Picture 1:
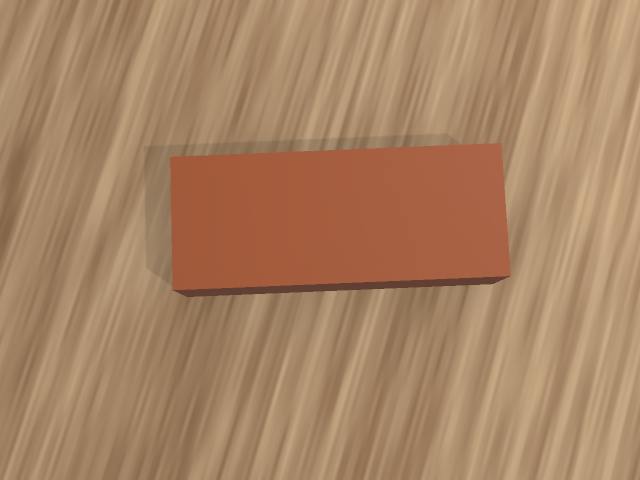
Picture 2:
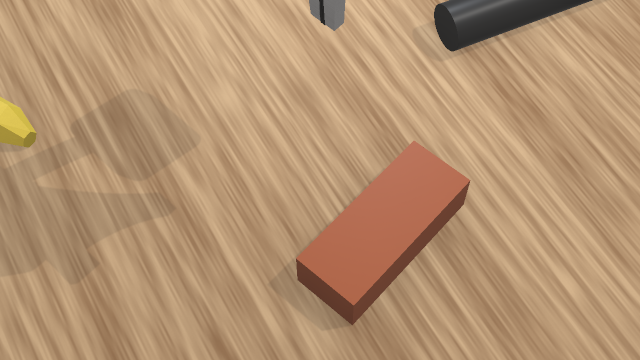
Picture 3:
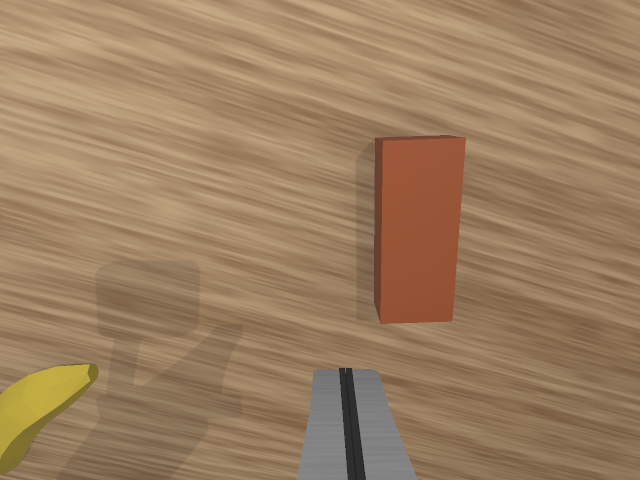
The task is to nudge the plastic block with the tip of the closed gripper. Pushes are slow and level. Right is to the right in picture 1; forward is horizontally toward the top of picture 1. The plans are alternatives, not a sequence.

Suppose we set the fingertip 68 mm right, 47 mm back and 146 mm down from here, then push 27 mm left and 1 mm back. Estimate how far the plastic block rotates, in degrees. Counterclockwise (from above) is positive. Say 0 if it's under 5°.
0

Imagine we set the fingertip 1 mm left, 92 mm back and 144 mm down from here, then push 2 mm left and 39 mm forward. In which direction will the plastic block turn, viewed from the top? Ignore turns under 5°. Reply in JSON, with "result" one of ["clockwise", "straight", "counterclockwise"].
{"result": "straight"}

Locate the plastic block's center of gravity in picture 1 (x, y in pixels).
(338, 223)

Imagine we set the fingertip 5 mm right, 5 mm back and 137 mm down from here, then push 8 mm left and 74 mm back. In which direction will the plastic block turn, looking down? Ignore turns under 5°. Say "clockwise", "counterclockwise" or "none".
clockwise

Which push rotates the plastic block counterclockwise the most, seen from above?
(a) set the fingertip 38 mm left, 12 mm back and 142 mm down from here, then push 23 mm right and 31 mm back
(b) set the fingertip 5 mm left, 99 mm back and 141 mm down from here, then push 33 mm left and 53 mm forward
(a)

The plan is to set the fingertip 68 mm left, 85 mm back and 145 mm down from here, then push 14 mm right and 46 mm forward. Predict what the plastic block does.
It slides, and turns clockwise by about 10° (seen from above).
